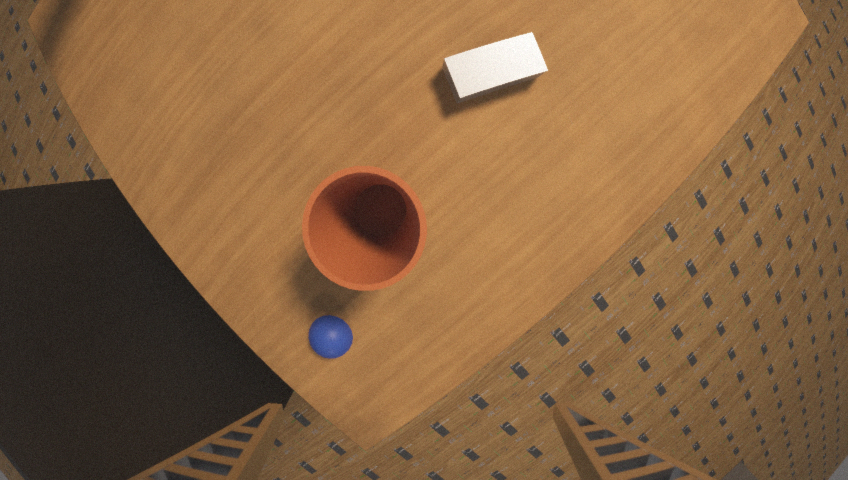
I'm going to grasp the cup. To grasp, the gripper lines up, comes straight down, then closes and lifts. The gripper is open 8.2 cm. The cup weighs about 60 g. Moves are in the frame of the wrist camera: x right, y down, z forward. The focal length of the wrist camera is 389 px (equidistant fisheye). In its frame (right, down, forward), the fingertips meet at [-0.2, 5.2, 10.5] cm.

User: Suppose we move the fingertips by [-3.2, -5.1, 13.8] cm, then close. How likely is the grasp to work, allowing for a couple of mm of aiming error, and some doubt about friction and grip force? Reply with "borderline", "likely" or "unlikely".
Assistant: likely

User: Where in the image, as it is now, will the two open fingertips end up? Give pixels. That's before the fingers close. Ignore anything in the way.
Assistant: [307, 240] and [435, 240]
